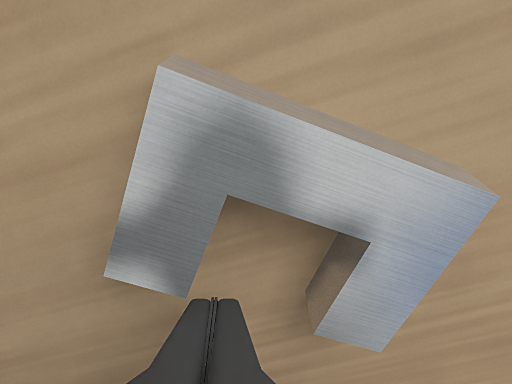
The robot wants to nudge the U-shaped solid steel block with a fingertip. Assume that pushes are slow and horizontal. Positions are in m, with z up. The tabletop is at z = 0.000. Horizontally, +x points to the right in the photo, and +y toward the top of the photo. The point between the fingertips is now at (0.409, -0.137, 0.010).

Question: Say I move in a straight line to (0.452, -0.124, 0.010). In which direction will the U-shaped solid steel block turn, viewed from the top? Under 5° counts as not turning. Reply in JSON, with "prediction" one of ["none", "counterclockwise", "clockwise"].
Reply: {"prediction": "counterclockwise"}

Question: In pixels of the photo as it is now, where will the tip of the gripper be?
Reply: (366, 281)

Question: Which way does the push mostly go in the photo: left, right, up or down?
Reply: right

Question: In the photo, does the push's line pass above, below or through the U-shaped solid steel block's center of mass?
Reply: Below it
